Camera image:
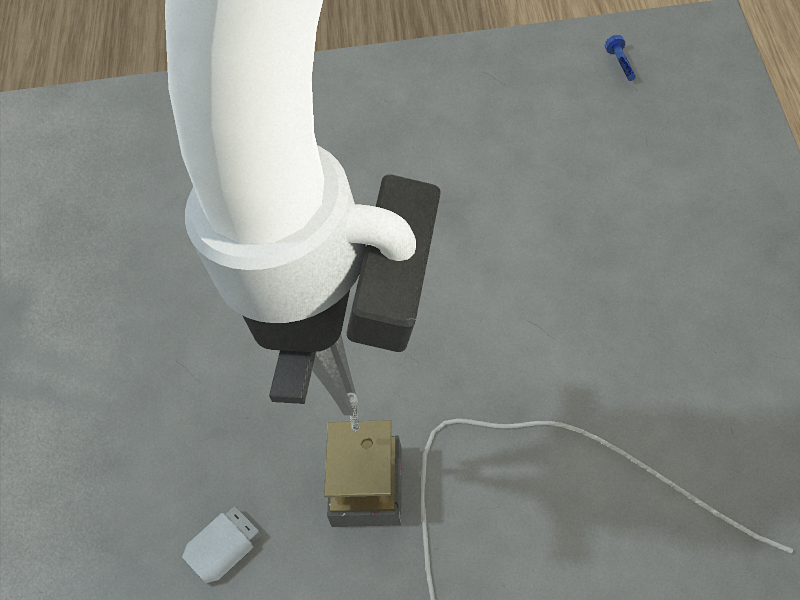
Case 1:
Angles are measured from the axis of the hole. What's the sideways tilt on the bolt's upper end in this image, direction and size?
Right, 3°

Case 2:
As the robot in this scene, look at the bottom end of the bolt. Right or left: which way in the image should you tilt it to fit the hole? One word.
right

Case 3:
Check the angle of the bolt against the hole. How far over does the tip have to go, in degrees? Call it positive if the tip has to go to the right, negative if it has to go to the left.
+3°

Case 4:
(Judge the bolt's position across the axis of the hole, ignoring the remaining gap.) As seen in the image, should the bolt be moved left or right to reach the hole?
Right

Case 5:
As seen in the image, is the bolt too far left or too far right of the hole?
Too far left

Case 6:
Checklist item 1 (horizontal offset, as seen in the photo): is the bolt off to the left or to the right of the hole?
Left

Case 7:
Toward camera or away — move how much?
1.7 mm toward the camera.

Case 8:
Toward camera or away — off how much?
1.7 mm away from the camera.
